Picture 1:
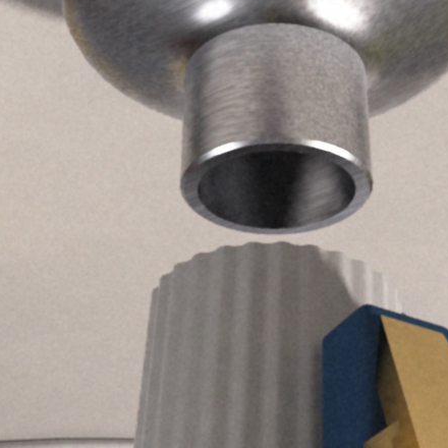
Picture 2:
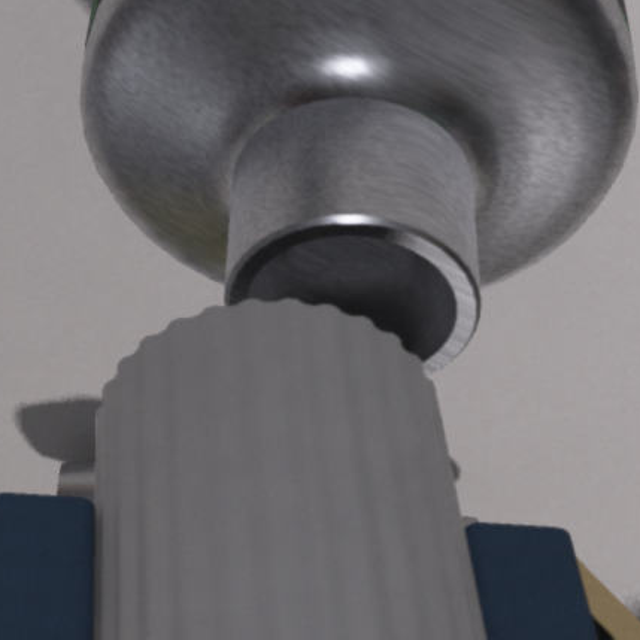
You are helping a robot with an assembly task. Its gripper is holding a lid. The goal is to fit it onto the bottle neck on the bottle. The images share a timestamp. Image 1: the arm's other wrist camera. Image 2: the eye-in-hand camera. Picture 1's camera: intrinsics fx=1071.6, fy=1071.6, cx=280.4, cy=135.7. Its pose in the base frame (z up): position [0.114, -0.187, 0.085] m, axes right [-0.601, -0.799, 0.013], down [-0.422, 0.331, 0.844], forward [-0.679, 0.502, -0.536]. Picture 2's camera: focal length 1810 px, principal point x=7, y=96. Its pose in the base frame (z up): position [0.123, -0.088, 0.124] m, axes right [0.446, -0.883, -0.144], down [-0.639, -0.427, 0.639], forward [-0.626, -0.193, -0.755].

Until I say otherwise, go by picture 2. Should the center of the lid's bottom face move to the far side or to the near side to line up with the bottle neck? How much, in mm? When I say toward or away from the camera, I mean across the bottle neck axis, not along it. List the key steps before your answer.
Picture 2: leading end at x=266, y=426, bottle neck at x=350, y=310
Picture 1: leading end at x=275, y=311, bottle neck at x=276, y=192
Let g be the gap along the axis, d the offset away from picture 2's camera, and s the offset to the right in picture 2
s ≈ -5.3 mm
In picture 2 it looks 7.6 mm out along the axis: 0.72 g + 0.69 d + 0.02 s = 7.6
In picture 1 it looks -0.2 mm across the axis (right is positive): 0.93 d + 0.36 s = -0.2
Solving: g = 8.9 mm, d = 1.8 mm
Final answer: 1.8 mm to the near side

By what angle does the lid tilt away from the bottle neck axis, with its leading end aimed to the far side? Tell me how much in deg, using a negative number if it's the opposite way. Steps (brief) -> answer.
Leading end at x=266, y=426
10 mm back along its center line: x=277, y=547
If it were straight, that would be at x=260, y=555
The difference has a component of 7.9 px to the near side
At about 10.14 px/mm, that's 7.9 / 10.14 = 0.8 mm
Its tail end leans asin(0.8 / 10) = 5° that way, so its leading end points to the far side
Final answer: 5

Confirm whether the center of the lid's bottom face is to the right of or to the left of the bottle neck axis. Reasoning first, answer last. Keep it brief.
Leading end at x=266, y=426, bottle neck at x=350, y=310
Gap along the axis ≈ 8.9 mm
Pushed straight on, it lands at x=271, y=325
Its miss has a component of 79.3 px left
Scale that way ≈ 15.02 px/mm
Offset = 79.3 / 15.02 = 5.3 mm
Final answer: Left
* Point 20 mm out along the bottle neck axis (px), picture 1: x=279, y=416
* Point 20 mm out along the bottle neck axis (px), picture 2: x=350, y=559
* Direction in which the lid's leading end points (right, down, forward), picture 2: [0.05, -0.58, 0.82]
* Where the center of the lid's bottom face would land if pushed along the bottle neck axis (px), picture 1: x=274, y=222

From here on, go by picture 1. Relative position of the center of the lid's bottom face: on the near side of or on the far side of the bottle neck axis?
Far side

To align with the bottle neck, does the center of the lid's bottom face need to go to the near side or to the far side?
Near side

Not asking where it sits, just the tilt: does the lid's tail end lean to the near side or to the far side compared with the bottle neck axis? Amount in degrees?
7° to the near side

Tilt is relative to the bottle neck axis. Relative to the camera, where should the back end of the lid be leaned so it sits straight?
Away from the camera
